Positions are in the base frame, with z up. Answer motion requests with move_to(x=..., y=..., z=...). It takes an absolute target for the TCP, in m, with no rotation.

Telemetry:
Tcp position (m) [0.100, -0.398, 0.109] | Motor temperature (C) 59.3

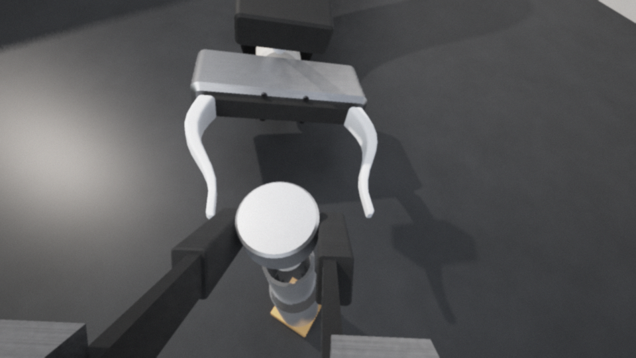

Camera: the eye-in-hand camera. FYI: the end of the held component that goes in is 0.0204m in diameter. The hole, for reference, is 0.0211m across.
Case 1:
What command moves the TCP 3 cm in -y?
move_to(x=0.100, y=-0.428, z=0.109)
